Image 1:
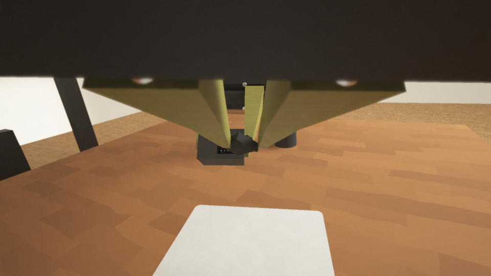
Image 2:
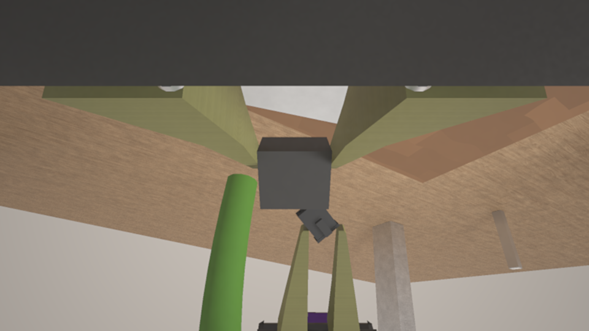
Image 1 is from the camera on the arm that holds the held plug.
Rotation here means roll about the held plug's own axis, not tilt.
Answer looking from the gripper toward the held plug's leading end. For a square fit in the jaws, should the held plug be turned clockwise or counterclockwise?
counterclockwise

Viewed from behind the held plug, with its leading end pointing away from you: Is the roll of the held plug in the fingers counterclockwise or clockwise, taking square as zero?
clockwise

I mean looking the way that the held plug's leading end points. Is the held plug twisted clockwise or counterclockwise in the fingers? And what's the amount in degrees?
clockwise, 20°
